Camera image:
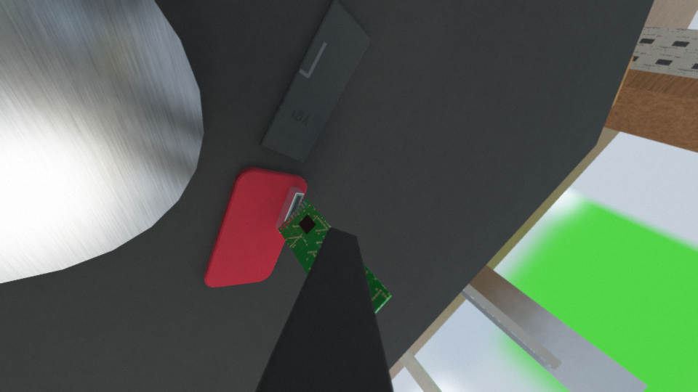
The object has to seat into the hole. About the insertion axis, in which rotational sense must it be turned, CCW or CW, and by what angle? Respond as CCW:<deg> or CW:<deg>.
CCW:25
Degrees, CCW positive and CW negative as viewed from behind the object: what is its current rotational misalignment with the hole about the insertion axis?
-25°
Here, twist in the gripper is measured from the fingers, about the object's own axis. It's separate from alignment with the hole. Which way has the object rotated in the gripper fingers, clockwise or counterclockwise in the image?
Clockwise
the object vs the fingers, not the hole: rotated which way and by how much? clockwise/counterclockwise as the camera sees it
clockwise, 29°
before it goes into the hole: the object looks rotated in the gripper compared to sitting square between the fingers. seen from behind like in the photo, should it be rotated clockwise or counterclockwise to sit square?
counterclockwise
